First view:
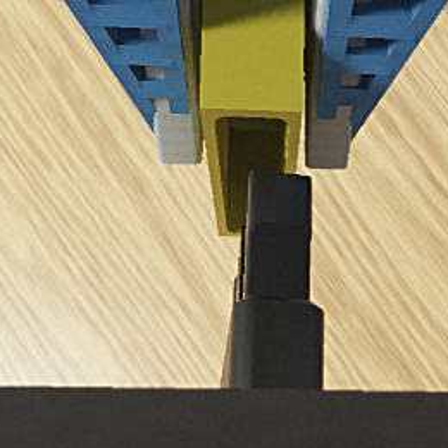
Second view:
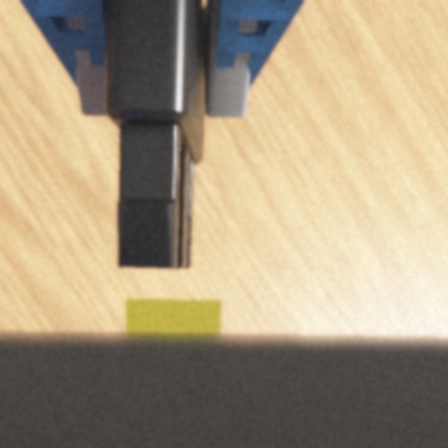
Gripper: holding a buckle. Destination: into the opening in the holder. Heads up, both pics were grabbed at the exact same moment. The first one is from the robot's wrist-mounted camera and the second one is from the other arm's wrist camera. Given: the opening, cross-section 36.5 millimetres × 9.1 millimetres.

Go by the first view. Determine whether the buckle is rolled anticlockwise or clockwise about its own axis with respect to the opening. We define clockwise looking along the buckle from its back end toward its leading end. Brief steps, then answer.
Across its leading end, its midline runs from (240, 235) to (294, 241)
Matched to the opening, that would run from (240, 237) to (294, 239)
So it's rolled about 6° clockwise
Final answer: clockwise
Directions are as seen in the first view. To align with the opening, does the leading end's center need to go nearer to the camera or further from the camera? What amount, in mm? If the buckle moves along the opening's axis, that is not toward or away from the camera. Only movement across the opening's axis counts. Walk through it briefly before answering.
The first view: leading end at (267, 238), opening at (252, 185)
The second view: leading end at (159, 268), opening at (173, 313)
Let g be the gap along the axis, d the offset away from the first view's camera, and s the offset to the right in the first view
s ≈ 2.3 mm
In the first view it looks 7.3 mm out along the axis: 0.9 g + 0.43 d = 7.3
In the second view it looks 7.1 mm out along the axis: 1.0 g - 0.09 d = 7.1
Solving: g = 7.3 mm, d = 1.8 mm
Final answer: nearer, 1.8 mm
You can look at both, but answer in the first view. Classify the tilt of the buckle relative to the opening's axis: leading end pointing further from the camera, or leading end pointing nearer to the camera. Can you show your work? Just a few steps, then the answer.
If it were straight, the buckle would be seen about 68° from end-on
It's seen about 59° from end-on
Its back end leans 68 - 59 = 9° nearer to the camera, so its leading end points further from the camera
Final answer: further
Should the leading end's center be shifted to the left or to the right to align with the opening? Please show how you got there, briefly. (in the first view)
Leading end at (267, 238), opening at (252, 185)
Gap along the axis ≈ 7.3 mm
Pushed straight in, it lands at (268, 191)
Its miss has a component of 15.7 px to the right
Scale that way ≈ 6.82 px/mm
Offset = 15.7 / 6.82 = 2.3 mm
Final answer: left
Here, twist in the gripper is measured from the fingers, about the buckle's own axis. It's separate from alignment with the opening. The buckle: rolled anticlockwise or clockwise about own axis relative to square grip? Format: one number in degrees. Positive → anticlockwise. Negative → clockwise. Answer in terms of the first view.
-6
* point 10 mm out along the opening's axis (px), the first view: (251, 251)
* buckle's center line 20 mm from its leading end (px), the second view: (162, 138)
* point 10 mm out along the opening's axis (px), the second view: (174, 250)
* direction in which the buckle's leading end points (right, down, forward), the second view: [-0.03, 0.98, 0.18]
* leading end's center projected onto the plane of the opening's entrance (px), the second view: (159, 313)
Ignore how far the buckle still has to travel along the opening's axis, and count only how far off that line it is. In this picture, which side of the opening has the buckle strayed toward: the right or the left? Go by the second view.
It has strayed toward the left.
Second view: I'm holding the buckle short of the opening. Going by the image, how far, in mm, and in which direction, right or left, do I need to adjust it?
2.3 mm, right
